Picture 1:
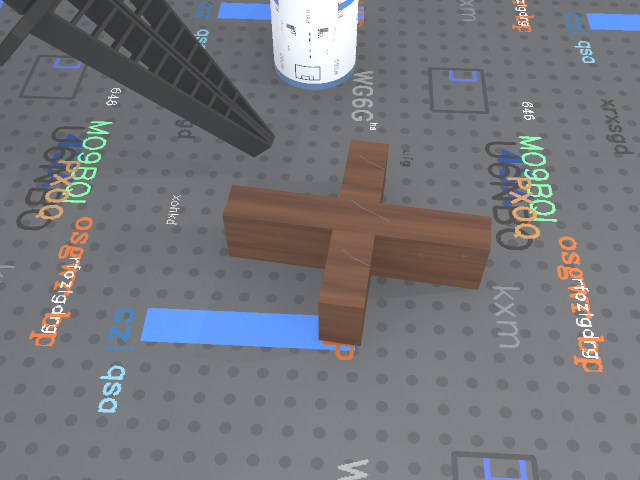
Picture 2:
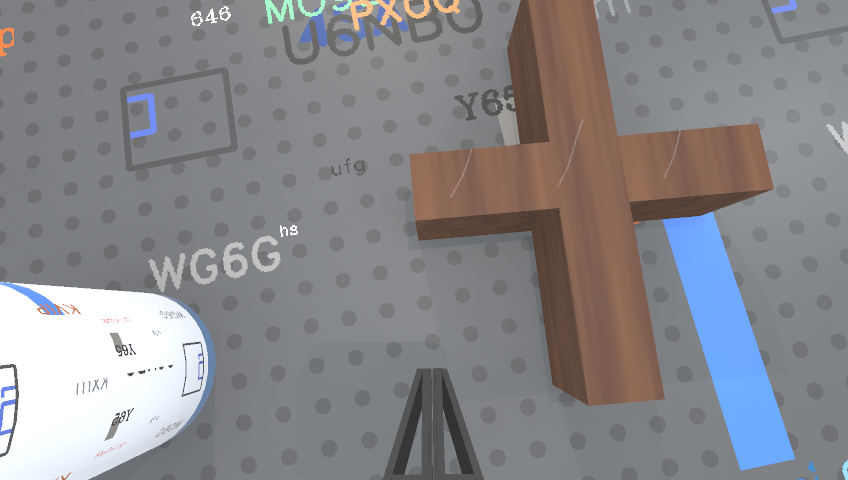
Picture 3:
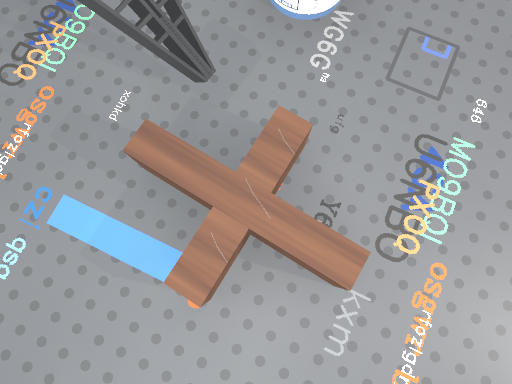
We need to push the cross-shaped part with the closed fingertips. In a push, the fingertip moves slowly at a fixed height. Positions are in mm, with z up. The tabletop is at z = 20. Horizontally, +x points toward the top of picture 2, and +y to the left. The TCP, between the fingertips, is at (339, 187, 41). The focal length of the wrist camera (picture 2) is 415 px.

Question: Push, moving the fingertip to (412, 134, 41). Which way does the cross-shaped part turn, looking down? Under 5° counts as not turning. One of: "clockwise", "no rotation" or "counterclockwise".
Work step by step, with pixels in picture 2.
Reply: The push goes from (432, 384) to (594, 150).
In picture 2, it goes mostly up.
The center of mass is at (570, 188). Projected to the push's height, it's at (574, 184).
The push's line passes through the center of mass.
Pushing up, through the center of mass, slides it with almost no turn.
Answer: no rotation
